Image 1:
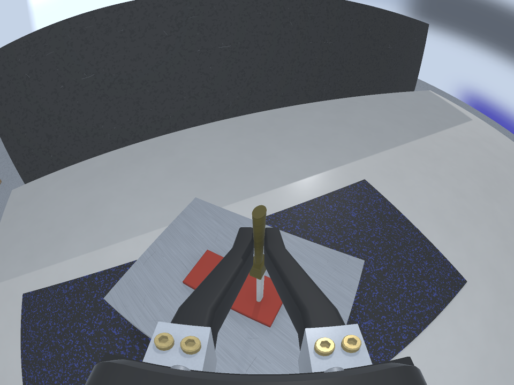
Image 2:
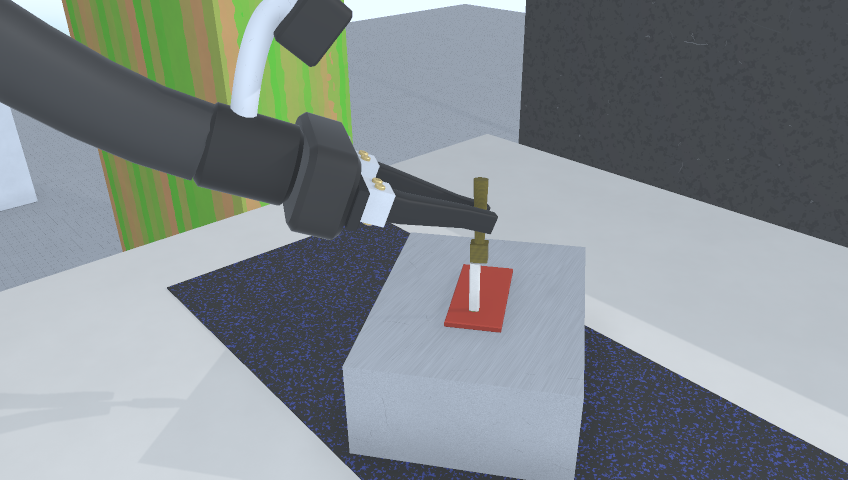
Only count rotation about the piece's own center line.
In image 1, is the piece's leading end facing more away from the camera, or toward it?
away
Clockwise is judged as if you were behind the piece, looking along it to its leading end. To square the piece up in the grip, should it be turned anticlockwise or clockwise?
anticlockwise
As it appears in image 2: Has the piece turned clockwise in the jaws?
yes
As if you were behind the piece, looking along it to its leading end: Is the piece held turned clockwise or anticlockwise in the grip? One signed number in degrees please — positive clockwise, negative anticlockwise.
24
